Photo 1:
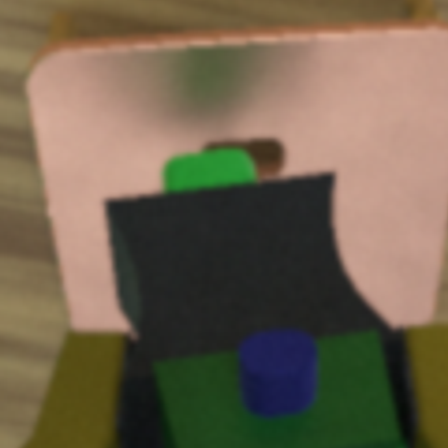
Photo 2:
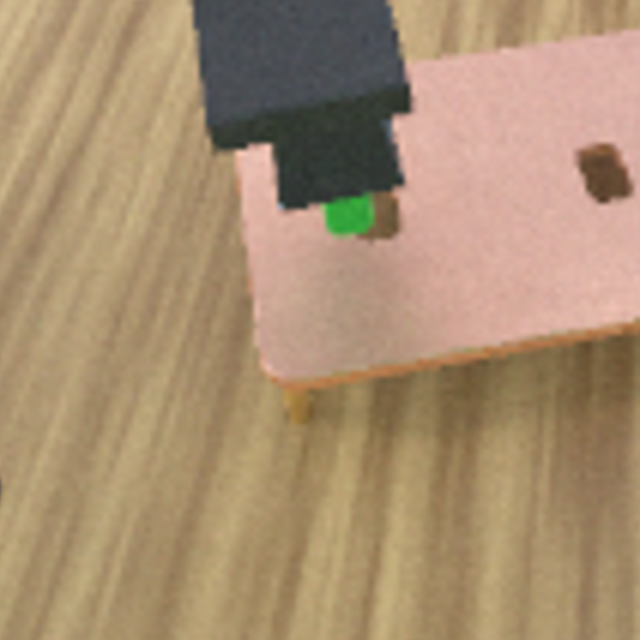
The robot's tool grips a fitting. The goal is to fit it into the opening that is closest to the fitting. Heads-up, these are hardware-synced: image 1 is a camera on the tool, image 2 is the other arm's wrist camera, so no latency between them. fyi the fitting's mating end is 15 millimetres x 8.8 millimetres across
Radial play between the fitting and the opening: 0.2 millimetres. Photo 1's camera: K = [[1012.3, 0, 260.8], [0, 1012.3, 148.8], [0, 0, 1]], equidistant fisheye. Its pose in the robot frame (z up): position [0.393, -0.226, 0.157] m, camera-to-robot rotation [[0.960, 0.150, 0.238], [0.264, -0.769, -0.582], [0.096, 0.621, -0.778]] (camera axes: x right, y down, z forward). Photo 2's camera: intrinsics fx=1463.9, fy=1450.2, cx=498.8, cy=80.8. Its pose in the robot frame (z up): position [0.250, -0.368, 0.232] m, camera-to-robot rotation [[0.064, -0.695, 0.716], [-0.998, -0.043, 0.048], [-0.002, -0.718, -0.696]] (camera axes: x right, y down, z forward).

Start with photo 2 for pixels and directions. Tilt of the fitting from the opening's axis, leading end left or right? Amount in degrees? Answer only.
5° right
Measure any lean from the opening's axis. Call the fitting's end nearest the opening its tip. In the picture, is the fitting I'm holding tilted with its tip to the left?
No
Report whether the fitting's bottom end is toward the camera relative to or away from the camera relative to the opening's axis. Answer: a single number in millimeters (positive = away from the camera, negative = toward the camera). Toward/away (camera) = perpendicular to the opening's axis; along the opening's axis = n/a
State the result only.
-7.0
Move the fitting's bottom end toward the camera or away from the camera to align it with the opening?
away
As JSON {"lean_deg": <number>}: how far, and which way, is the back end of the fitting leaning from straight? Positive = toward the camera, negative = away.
{"lean_deg": -5}
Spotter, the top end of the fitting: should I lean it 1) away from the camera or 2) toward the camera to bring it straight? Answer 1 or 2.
2
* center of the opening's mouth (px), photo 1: [242, 159]
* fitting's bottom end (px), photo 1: [206, 172]
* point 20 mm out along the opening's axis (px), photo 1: [252, 237]
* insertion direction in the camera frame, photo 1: [-0.10, -0.62, 0.78]
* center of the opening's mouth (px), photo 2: [375, 209]
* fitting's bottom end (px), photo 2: [348, 208]
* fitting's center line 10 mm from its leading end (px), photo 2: [339, 169]
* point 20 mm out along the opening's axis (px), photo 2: [368, 138]
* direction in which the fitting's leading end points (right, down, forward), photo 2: [0.09, 0.76, 0.64]
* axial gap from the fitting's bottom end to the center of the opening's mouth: 9.3 mm
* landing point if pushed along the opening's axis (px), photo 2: [351, 240]
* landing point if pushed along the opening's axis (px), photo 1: [203, 138]
